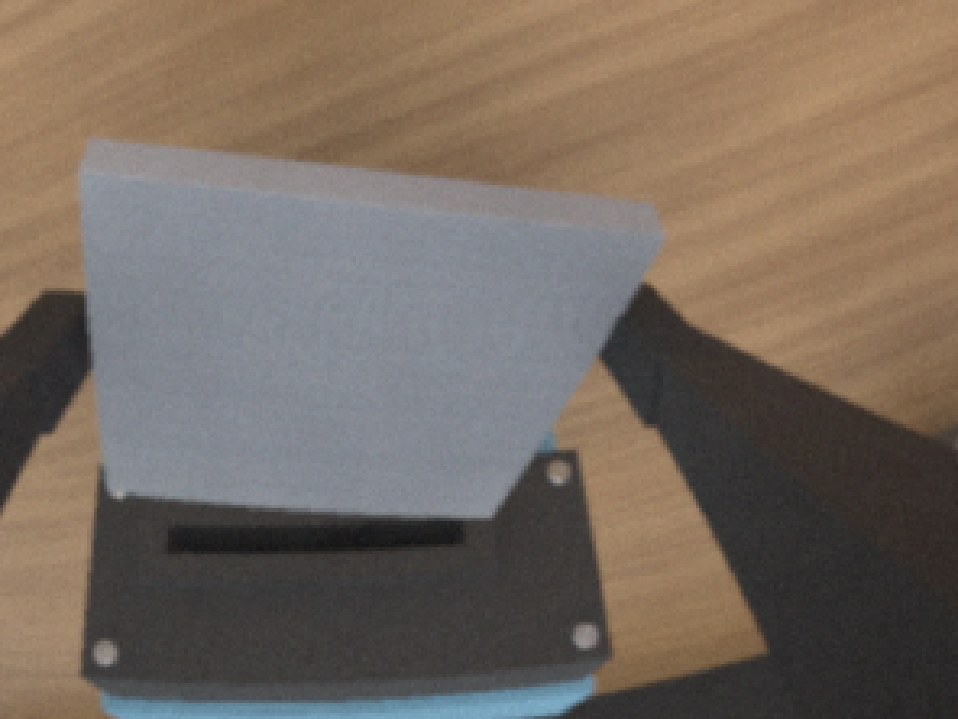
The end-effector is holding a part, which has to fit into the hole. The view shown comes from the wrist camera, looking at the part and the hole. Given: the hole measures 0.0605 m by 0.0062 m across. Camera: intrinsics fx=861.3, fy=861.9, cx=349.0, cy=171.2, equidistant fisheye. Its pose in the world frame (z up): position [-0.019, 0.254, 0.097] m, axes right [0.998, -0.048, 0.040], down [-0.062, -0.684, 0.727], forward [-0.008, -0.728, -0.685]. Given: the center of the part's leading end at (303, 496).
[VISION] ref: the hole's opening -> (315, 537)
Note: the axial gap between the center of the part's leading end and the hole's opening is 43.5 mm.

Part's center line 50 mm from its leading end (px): (362, 285)
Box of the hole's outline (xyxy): [166, 516, 466, 552]
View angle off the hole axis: 19 deg
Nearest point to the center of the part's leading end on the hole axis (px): (305, 449)
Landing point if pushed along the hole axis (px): (314, 574)
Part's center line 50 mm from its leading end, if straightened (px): (279, 318)
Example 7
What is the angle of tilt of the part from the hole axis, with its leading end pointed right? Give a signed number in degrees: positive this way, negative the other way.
-11
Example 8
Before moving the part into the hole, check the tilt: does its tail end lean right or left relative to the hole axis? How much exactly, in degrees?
Right, 11 deg
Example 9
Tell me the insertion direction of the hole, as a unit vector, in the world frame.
[-0.04, -1.00, 0.00]
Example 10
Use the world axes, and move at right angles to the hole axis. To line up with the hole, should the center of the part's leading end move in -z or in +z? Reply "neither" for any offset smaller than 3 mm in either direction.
-z
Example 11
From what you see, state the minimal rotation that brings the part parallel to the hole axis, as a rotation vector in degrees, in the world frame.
[5, 0, 10]
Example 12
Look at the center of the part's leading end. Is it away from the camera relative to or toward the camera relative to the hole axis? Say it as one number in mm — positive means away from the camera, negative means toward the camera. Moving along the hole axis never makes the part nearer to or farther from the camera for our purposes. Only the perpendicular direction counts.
-8.0
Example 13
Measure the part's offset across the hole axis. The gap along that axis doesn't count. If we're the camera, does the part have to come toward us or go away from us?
away from us
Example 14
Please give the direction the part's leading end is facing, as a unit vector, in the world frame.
[-0.22, -0.97, 0.09]
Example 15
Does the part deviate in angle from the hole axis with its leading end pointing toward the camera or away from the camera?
Toward
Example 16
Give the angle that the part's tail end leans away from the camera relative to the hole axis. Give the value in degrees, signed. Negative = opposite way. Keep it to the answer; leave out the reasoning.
+4
